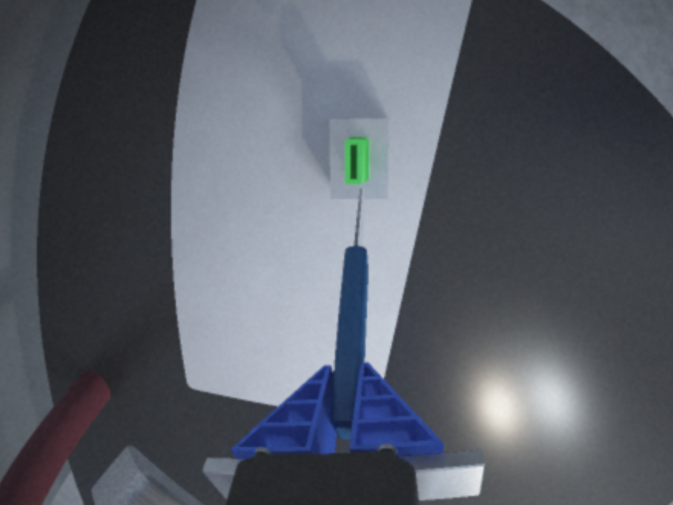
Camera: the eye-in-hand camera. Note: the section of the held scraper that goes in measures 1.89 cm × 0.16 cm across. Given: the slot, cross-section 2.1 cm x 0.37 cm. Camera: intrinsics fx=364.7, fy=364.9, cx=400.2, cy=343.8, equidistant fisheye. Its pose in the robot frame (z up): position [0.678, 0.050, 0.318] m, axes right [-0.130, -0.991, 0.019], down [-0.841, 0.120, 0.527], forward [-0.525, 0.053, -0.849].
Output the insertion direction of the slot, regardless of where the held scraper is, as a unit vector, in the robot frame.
[0.00, 0.00, -1.00]

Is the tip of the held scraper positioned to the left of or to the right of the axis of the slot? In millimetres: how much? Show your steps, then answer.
Tip at [363, 192], slot at [353, 161]
Gap along the axis ≈ 18.2 mm
Pushed straight in, it lands at [365, 188]
Its miss has a component of 11.4 px to the right
Scale that way ≈ 1.67 px/mm
Offset = 11.4 / 1.67 = 6.8 mm
=> right, 6.8 mm

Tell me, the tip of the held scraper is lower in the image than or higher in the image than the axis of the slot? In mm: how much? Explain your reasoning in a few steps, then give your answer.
Tip at [363, 192], slot at [353, 161]
Gap along the axis ≈ 18.2 mm
Pushed straight in, it lands at [365, 188]
Its miss has a component of 27.1 px toward the bottom of the picture
Scale that way ≈ 1.61 px/mm
Offset = 27.1 / 1.61 = 16.8 mm
=> lower, 16.8 mm

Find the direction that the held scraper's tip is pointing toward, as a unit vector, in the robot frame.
[0.50, -0.07, -0.86]

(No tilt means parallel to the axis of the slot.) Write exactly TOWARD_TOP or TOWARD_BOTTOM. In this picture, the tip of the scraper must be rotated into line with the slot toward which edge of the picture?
TOWARD_BOTTOM

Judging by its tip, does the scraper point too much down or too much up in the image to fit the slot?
up

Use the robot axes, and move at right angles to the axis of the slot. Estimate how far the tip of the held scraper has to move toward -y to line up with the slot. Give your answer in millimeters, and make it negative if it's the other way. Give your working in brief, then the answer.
Move to the right ≈ -6.9 mm, along [-0.13, -0.99, 0.00]
Move toward the bottom of the picture ≈ -16.8 mm, along [-0.99, 0.13, 0.00]
y: -6.9 × -0.99 + -16.8 × 0.13 = 4.6 mm
=> -4.6

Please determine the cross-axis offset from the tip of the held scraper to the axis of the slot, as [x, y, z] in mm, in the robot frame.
[17.6, 4.6, 0.0]

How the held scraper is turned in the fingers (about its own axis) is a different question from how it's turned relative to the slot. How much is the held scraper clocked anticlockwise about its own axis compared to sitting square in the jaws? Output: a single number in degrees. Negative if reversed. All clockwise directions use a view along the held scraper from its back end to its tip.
-5
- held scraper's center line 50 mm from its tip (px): [357, 258]
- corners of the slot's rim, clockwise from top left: [350, 144], [356, 144], [356, 178], [350, 178]
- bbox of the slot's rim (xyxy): [350, 144, 356, 178]
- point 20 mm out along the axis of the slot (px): [349, 163]
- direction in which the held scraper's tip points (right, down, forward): [-0.01, -0.88, 0.47]
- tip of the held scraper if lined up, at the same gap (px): [349, 163]
